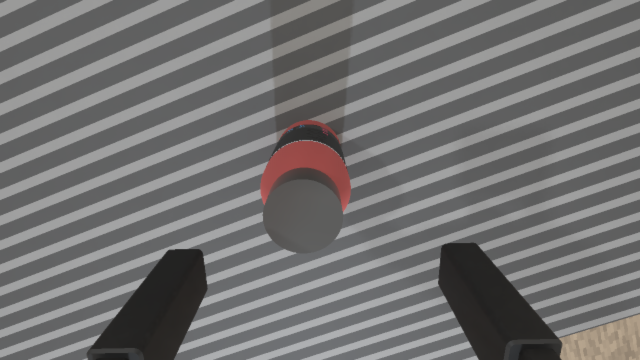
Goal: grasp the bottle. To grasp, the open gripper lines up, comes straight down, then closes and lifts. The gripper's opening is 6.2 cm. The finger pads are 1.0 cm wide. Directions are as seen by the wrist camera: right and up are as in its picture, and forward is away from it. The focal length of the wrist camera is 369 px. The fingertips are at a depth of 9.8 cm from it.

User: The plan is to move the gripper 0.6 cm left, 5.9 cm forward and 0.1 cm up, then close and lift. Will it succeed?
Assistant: No

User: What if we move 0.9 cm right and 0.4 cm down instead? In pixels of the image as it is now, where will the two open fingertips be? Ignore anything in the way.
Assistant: (239, 285) and (472, 280)

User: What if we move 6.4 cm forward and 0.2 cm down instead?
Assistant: (250, 238) and (392, 235)

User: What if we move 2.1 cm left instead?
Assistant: (125, 270) and (358, 265)

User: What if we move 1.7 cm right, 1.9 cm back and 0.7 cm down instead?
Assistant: (258, 322) and (546, 316)

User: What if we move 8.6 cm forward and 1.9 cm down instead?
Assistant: (259, 266) and (383, 264)

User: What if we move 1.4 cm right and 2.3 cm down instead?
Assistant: (258, 357) and (491, 352)

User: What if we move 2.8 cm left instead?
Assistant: (99, 270) and (332, 265)
